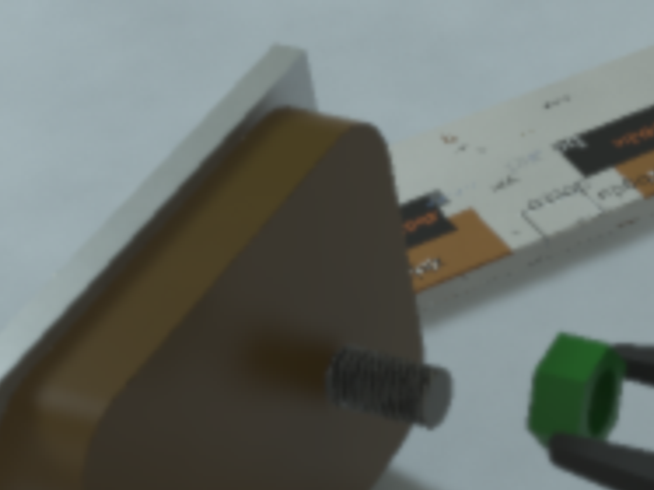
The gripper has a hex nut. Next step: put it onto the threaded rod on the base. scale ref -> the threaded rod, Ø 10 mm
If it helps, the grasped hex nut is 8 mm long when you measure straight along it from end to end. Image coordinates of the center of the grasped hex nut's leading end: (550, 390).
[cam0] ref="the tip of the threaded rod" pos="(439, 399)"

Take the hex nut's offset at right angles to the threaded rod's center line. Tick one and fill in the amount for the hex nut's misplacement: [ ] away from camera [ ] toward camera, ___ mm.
Away from camera, 2.5 mm

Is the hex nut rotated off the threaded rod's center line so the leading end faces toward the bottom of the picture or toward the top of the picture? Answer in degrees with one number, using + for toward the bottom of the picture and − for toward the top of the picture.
0
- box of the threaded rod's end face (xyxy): [424, 368, 453, 429]
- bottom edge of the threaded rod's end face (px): (432, 429)
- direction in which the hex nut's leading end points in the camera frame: [-0.93, -0.23, 0.27]
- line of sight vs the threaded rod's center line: 66 degrees
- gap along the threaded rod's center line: 16.2 mm
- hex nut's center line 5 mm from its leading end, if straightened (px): (580, 397)
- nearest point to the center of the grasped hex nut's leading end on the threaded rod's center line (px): (536, 422)
